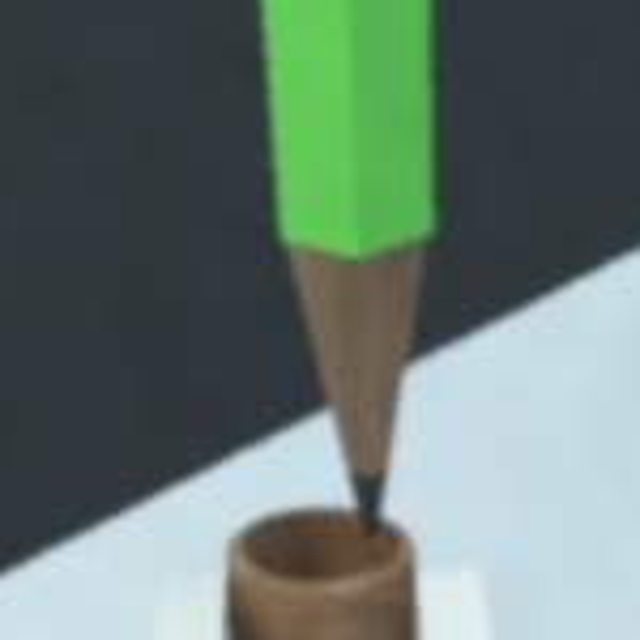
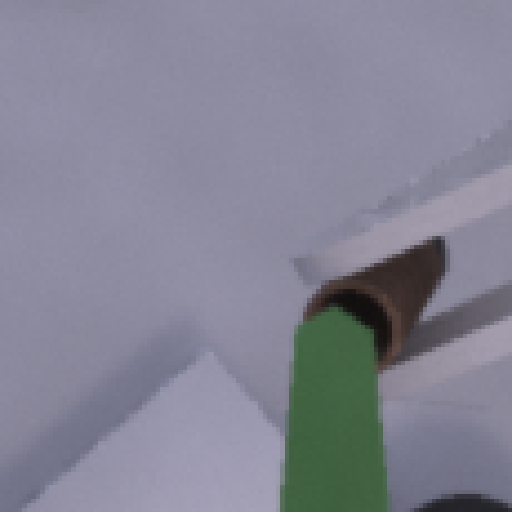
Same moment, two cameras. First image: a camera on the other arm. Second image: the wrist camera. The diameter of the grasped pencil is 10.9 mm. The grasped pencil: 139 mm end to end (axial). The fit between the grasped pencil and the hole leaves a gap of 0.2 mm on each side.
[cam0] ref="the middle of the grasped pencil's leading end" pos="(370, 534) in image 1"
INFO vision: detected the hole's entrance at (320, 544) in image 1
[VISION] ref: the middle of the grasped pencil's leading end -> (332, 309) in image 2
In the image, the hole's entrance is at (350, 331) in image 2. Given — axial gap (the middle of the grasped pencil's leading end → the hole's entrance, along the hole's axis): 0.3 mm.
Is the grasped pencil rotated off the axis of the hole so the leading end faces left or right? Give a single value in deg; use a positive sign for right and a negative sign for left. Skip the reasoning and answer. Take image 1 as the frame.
2
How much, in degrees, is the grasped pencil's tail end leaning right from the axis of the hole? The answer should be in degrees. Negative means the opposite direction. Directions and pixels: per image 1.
-2
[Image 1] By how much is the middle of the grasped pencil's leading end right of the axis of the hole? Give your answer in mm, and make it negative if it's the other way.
3.7
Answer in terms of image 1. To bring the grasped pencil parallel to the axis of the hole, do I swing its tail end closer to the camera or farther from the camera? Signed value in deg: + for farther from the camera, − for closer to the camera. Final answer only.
12
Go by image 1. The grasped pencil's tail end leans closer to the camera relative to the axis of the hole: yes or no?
Yes
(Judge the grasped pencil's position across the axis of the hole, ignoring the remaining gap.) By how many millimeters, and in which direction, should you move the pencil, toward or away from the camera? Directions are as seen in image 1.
1.0 mm toward the camera
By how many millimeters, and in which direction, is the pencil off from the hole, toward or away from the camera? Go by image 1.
1.0 mm away from the camera
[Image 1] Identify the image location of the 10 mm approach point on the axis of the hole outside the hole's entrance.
(316, 415)
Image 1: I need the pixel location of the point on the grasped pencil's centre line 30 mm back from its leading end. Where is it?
(352, 154)
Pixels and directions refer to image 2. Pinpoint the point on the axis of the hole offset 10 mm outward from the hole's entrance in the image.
(336, 351)
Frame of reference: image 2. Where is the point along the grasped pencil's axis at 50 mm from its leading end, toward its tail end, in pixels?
(332, 397)
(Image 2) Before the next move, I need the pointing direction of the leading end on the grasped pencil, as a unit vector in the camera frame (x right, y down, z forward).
[-0.05, -0.35, 0.94]
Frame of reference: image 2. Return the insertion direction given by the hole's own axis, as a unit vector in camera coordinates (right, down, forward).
[0.15, -0.40, 0.90]
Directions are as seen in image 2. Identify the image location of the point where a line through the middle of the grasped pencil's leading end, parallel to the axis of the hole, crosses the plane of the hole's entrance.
(333, 308)
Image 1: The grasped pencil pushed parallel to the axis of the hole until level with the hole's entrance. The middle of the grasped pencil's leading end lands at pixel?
(370, 537)
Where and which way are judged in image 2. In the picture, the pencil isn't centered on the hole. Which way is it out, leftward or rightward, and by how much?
Leftward, 2.4 mm
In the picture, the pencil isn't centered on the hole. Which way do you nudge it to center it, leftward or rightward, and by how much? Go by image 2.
Rightward, 2.4 mm
